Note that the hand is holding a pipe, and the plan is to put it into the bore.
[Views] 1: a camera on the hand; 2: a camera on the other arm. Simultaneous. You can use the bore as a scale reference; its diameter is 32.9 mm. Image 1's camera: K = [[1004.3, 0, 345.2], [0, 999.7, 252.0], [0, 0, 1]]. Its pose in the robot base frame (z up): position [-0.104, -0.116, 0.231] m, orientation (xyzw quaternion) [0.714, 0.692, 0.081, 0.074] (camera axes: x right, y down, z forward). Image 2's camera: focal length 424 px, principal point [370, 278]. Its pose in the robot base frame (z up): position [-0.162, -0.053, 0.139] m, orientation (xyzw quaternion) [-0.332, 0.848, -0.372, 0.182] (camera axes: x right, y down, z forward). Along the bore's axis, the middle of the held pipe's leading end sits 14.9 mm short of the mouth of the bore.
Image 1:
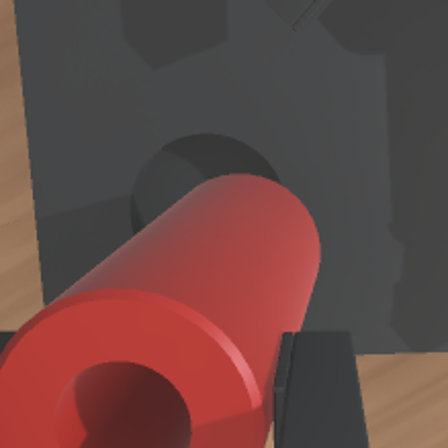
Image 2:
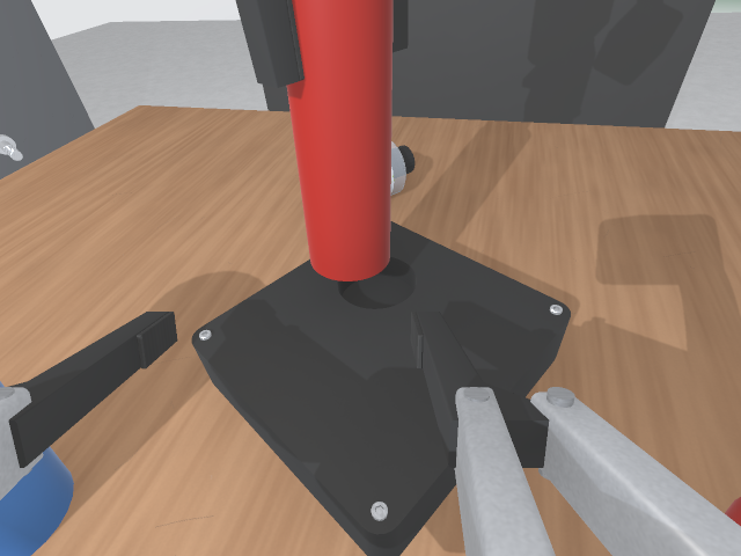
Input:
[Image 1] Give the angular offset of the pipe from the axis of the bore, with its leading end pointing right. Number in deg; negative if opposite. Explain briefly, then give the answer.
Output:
Leading end at [241, 251]
50 mm back along its center line: [192, 323]
If it were straight, that would be at [212, 324]
The difference has a component of 19.5 px left
At about 6.81 px/mm, that's 19.5 / 6.81 = 2.9 mm
Its back end leans asin(2.9 / 50) = 3° that way, so its leading end points right
=> 3
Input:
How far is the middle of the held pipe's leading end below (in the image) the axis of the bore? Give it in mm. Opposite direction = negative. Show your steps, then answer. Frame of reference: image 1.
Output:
Leading end at [241, 251], bore at [208, 211]
Gap along the axis ≈ 14.9 mm
Pushed straight in, it lands at [248, 236]
Its miss has a component of 24.5 px down in the image
Scale that way ≈ 4.67 px/mm
Offset = 24.5 / 4.67 = 5.2 mm
=> 5.2
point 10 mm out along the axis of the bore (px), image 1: [202, 220]
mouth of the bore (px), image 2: [376, 280]
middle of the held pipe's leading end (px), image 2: [350, 256]
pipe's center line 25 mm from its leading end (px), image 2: [346, 198]
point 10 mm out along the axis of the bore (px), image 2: [375, 261]
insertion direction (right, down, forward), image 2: [0.06, 0.75, 0.66]
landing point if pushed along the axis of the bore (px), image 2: [353, 284]
